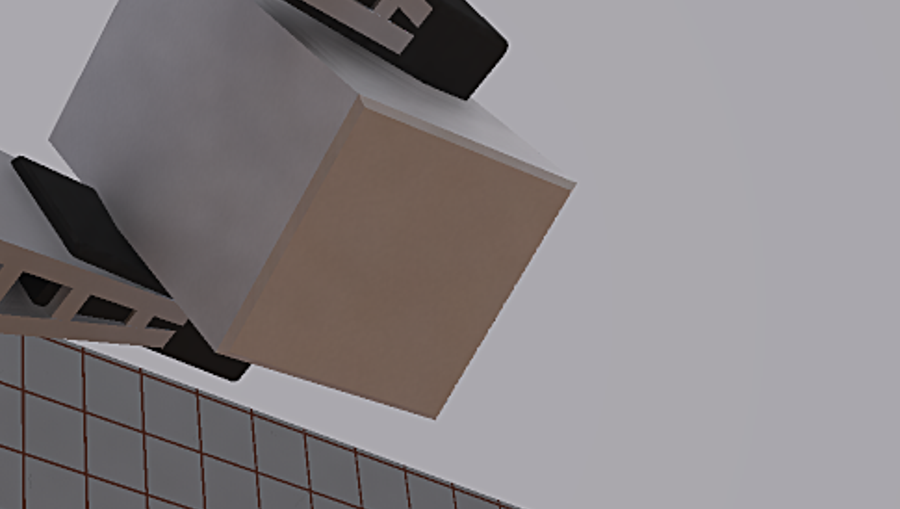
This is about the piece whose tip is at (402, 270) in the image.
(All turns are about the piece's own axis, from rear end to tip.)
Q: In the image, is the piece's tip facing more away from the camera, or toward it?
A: Toward
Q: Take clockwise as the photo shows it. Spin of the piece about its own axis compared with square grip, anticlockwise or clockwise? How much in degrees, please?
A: Anticlockwise, 8 degrees
